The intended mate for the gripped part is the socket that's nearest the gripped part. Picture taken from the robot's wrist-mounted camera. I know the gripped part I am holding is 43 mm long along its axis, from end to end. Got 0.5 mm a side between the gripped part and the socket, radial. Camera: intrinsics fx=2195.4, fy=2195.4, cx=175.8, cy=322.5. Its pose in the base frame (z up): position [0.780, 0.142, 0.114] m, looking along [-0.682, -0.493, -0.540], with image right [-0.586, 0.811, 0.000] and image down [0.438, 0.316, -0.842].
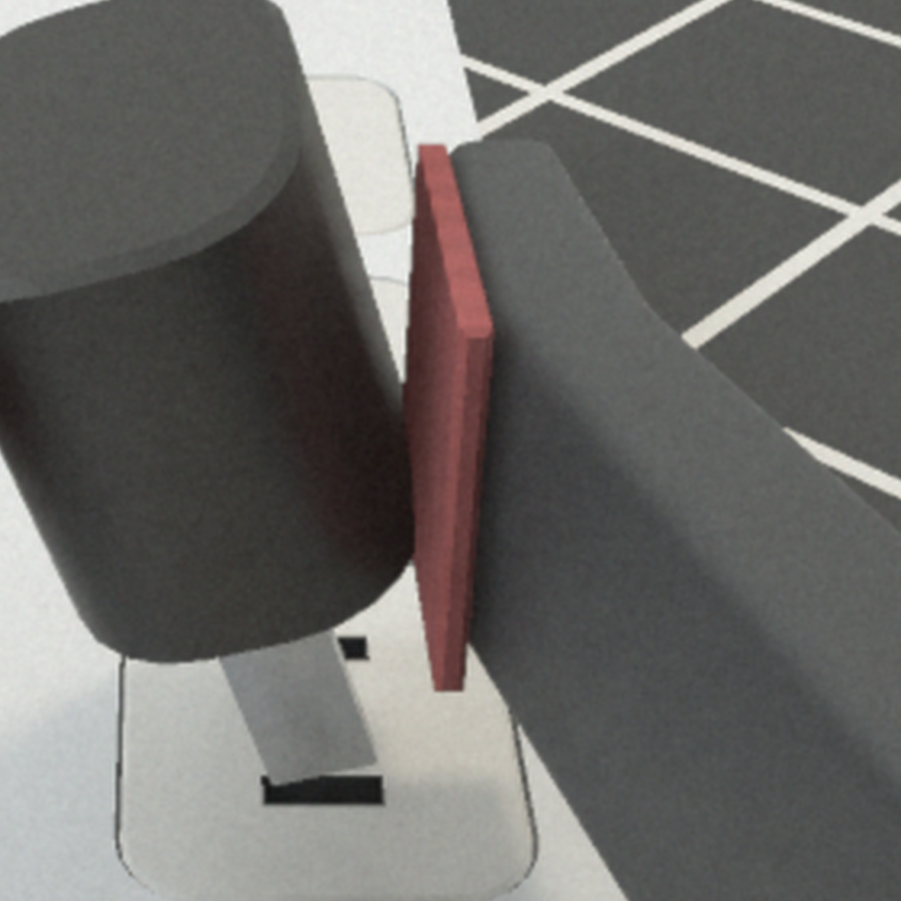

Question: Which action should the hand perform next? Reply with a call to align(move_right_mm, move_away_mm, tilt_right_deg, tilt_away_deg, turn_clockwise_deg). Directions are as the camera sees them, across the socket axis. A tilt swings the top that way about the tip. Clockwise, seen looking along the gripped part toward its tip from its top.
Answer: align(0.0, 1.5, 16, 8, 0)
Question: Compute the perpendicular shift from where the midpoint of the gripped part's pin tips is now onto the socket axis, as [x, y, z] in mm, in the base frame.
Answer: [-1.3, -0.8, 0.0]
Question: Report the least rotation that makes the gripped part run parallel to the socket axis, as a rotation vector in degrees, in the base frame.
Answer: [-10, -15, 0]
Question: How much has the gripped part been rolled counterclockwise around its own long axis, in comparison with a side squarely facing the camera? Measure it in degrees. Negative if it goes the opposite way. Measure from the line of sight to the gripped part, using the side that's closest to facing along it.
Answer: -12
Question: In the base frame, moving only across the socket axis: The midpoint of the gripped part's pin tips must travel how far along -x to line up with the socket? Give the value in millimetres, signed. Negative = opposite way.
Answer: 1
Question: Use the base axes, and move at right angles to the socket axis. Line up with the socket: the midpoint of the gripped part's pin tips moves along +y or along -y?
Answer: -y
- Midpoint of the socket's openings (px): [317, 716]
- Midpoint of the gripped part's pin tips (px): [318, 686]
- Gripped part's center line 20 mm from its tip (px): [226, 449]
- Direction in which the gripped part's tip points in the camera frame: [0.29, 0.75, 0.60]
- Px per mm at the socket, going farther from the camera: 11.2
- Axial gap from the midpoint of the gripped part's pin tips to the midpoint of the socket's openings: 4 mm
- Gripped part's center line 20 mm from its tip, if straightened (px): [331, 413]
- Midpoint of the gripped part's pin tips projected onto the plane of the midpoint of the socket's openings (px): [316, 733]
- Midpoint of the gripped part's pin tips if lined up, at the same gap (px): [319, 669]
